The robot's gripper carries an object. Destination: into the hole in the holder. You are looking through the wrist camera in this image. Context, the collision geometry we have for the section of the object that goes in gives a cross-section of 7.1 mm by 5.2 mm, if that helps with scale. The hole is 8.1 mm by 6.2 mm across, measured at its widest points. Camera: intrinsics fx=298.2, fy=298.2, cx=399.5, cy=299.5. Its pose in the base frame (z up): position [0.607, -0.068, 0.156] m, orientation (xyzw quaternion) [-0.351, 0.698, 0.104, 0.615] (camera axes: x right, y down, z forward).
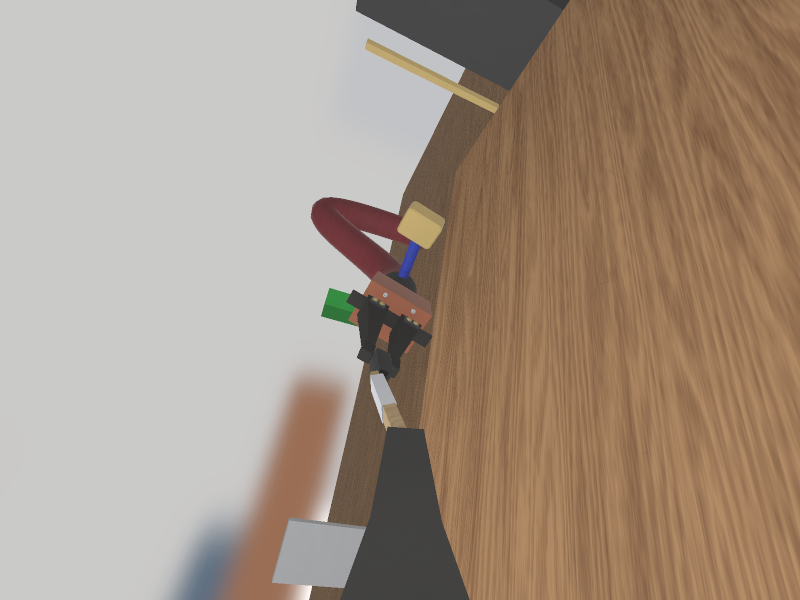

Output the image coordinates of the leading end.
[374, 375]
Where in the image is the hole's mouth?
[382, 376]
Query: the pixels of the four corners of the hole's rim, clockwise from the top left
[381, 369], [389, 373], [383, 382], [375, 378]
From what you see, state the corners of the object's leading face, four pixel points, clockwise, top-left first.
[370, 371], [378, 370], [378, 379], [370, 381]
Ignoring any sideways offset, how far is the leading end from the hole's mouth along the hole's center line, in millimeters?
2.8 mm
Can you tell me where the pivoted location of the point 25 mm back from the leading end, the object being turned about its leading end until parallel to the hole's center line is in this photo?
[377, 401]
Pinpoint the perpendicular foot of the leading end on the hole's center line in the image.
[382, 378]
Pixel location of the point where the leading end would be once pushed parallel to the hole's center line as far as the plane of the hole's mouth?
[374, 373]
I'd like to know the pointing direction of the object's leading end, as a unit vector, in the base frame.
[0.89, 0.45, 0.13]
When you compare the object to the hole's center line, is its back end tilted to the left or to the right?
right
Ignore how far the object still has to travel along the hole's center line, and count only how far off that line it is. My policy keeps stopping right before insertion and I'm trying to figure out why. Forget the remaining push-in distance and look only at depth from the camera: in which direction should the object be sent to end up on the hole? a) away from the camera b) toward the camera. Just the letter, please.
a
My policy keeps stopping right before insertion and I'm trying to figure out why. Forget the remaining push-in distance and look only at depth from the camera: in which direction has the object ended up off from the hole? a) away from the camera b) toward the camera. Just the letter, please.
b
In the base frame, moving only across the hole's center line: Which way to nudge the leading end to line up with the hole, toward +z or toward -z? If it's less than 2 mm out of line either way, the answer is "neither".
-z
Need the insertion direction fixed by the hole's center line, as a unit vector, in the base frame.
[0.95, 0.31, 0.04]
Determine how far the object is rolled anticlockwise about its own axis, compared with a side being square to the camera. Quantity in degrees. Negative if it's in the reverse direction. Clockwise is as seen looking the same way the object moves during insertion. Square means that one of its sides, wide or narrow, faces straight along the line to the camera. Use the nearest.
-16
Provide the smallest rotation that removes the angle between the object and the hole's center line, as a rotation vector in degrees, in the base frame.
[-1, 5, -8]
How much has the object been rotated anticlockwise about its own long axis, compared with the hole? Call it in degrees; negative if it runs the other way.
32
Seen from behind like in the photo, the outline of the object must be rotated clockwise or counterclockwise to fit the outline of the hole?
clockwise
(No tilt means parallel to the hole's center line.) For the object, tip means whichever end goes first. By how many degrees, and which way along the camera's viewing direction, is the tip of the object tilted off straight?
6° away from the camera
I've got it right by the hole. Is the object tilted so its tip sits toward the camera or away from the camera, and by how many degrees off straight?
Tip away from the camera, 6°
